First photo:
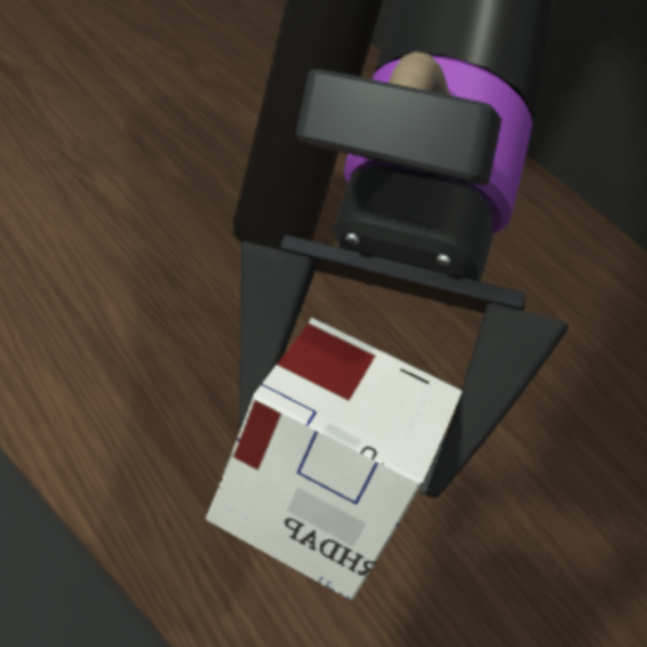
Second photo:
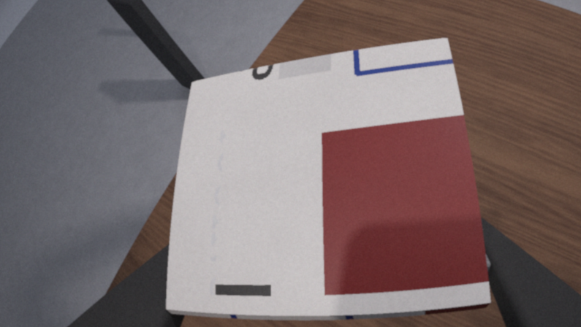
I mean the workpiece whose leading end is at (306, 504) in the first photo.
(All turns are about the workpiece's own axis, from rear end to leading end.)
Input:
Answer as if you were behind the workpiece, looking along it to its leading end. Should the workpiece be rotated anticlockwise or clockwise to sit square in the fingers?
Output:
Clockwise

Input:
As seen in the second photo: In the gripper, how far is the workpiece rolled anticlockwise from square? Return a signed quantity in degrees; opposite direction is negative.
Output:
+13.0

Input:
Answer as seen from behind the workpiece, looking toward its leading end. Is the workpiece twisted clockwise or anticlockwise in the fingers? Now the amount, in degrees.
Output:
13.0° anticlockwise

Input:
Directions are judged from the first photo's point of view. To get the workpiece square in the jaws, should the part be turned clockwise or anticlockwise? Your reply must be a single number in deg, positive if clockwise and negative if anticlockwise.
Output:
-13.0
